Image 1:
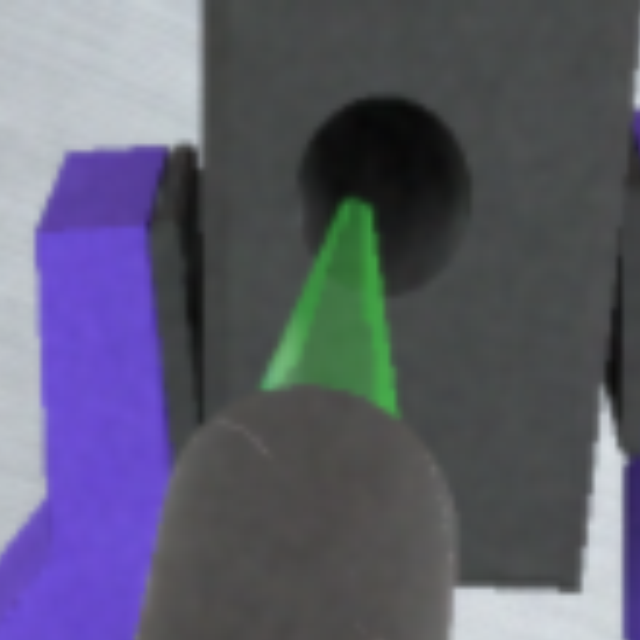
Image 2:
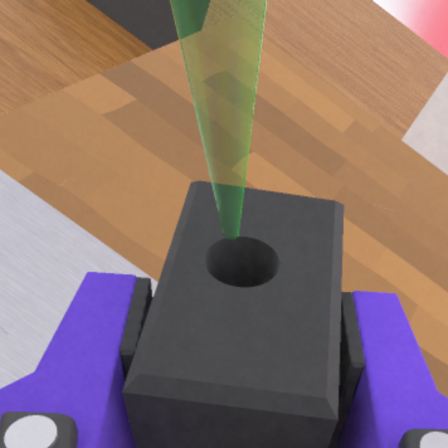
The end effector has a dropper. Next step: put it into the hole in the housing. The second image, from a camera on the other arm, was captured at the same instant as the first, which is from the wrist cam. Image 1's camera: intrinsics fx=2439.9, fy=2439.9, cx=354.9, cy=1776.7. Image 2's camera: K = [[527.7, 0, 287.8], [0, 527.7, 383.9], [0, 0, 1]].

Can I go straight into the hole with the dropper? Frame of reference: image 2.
No. Swing the dropper's rear end 3° right and 5° away from the camera, pivoting on its tip. Move the dropper 1.6 mm right. Then push it straight in.
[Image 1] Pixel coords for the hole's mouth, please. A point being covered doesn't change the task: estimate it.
(383,199)
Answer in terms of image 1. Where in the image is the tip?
(354,219)
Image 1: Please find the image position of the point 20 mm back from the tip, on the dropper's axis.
(329,394)
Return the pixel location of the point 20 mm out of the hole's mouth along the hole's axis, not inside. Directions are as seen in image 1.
(383,331)
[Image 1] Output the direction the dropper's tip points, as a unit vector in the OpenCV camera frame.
[0.06, -0.82, 0.57]
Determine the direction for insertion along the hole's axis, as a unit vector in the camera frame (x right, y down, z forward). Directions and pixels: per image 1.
[0.01, -0.76, 0.65]
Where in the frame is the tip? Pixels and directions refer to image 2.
(231,234)
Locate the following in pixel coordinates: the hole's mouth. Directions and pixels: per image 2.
(242,260)
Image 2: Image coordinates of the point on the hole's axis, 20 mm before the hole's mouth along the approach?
(250,113)
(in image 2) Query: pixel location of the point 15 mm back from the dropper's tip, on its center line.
(225,126)
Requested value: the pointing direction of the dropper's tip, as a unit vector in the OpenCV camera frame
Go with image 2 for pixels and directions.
[-0.05, 0.51, 0.86]
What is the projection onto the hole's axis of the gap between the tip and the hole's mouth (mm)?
4.0 mm
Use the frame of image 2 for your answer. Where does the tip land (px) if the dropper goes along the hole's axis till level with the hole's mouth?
(230,258)
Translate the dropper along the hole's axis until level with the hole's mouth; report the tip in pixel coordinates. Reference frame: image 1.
(355,194)
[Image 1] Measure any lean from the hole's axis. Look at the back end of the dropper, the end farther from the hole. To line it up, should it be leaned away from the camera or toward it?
Toward it
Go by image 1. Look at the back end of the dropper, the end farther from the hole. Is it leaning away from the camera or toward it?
Away
